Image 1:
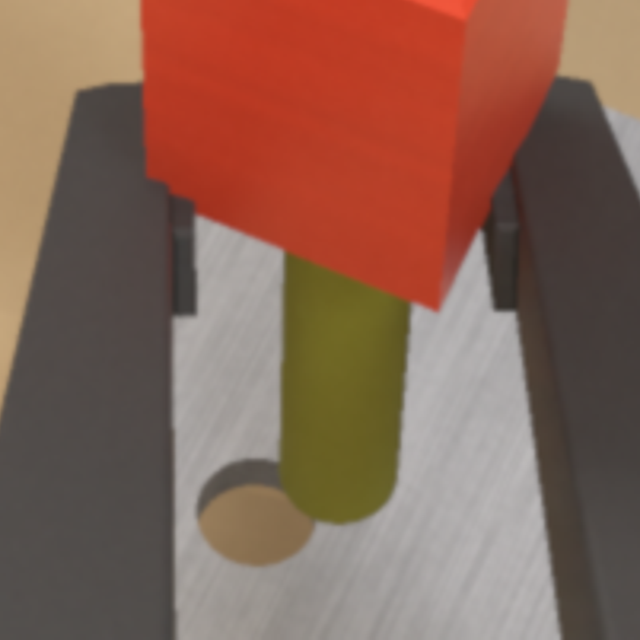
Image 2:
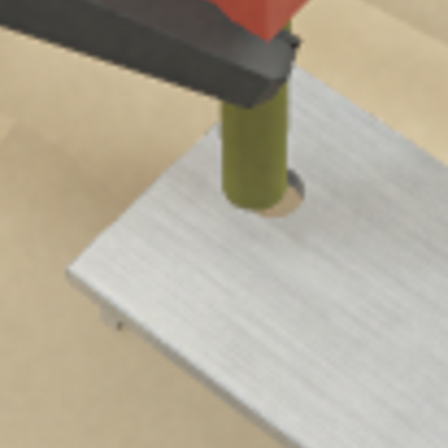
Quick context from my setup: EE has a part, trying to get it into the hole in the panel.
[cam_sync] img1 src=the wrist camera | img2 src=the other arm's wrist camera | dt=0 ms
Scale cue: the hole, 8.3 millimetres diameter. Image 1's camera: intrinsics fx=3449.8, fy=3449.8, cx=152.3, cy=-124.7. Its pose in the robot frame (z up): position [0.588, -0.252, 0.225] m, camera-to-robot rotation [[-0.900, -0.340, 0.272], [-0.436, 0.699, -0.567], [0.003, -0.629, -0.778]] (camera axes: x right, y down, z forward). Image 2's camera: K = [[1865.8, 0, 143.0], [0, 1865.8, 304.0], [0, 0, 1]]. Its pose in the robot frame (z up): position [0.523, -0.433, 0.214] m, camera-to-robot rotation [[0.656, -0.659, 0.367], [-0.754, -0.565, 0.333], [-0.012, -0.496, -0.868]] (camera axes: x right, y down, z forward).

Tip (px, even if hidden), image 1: x=338, y=473
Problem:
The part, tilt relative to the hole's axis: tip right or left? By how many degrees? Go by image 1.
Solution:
Right, 1 degree
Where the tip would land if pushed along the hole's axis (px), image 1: x=333, y=530
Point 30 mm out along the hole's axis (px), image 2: x=285, y=44
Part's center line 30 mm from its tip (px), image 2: x=254, y=26
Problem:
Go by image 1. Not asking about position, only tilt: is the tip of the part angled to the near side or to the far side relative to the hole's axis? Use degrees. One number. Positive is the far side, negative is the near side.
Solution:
3
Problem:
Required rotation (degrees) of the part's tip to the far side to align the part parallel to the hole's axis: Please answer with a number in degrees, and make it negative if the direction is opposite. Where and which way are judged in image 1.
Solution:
-3
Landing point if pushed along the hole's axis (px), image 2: x=251, y=221
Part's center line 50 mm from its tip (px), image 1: x=359, y=54
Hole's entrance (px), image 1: x=256, y=511
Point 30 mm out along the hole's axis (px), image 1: x=269, y=273
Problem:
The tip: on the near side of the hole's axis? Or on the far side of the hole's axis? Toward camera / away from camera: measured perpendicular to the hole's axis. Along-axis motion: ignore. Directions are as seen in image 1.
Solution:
Near side
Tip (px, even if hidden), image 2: x=254, y=187
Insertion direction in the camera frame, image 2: [0.01, 0.50, 0.87]
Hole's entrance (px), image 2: x=272, y=190
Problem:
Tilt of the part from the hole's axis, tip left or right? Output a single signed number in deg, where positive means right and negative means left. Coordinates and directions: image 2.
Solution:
2
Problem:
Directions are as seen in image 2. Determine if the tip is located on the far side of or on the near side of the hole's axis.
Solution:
Near side
